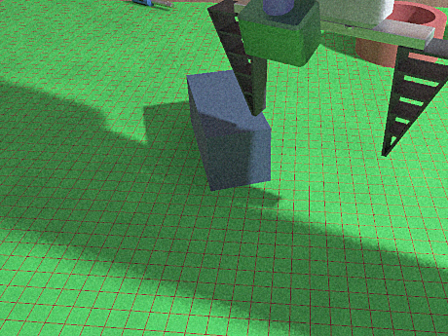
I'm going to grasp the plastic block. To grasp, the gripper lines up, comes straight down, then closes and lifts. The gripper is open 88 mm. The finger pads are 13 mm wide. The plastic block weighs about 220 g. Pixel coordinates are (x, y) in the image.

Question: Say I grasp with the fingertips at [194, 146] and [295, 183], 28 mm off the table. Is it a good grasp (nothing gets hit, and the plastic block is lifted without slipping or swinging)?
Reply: No
